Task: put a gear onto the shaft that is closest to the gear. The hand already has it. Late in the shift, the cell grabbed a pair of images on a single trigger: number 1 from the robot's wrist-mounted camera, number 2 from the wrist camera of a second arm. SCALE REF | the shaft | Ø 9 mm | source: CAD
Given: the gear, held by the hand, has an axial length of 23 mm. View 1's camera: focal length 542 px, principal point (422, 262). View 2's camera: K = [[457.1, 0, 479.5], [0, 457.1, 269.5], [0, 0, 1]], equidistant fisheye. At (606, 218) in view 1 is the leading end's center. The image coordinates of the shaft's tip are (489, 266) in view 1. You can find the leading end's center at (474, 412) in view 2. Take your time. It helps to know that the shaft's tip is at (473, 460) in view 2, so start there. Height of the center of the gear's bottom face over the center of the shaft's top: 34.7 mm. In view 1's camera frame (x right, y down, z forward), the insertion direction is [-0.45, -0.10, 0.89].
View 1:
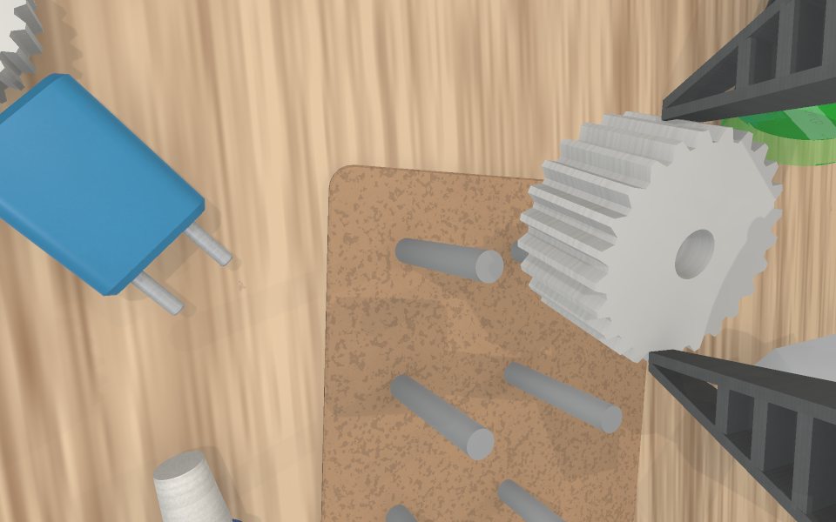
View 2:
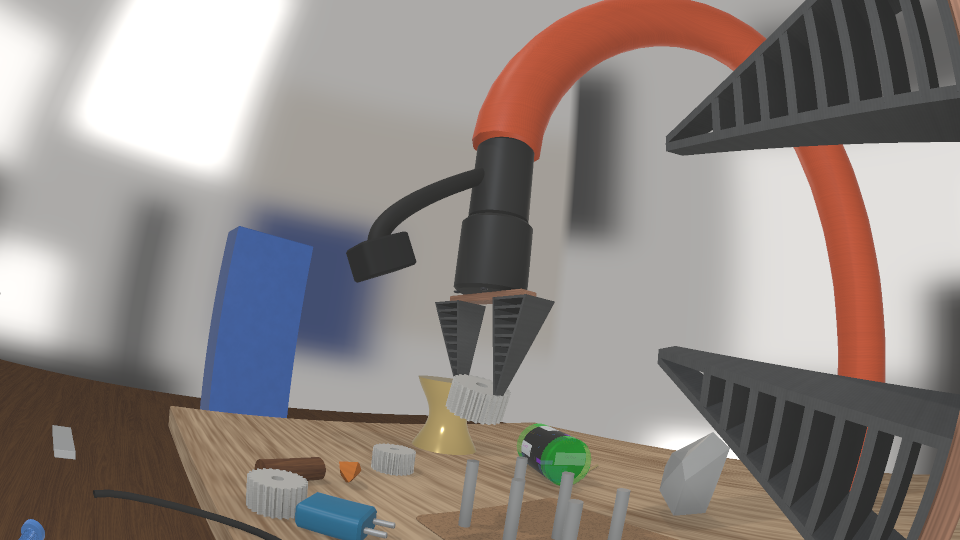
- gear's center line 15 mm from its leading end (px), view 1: (661, 241)
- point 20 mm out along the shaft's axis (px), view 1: (537, 275)
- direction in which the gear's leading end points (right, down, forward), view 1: [-0.41, -0.35, 0.84]
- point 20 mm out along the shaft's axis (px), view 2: (476, 434)
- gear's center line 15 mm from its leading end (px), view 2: (479, 394)
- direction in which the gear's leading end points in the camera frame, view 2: [-0.27, 0.96, 0.03]
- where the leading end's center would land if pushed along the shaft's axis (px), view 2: (468, 455)
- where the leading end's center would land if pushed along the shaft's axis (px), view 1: (509, 214)

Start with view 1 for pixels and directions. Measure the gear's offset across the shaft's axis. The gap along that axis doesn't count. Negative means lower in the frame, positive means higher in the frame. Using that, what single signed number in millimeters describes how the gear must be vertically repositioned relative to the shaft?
-14 mm

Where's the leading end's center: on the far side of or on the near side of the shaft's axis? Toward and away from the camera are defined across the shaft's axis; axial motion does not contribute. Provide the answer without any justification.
far side

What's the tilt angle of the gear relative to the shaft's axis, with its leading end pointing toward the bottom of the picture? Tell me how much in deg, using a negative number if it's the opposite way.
-15

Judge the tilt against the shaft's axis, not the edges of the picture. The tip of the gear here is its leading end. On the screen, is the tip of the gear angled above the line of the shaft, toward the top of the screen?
Yes

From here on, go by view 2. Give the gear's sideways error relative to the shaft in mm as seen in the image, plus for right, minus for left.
-4 mm

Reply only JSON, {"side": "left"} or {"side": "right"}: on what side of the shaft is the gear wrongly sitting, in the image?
{"side": "left"}
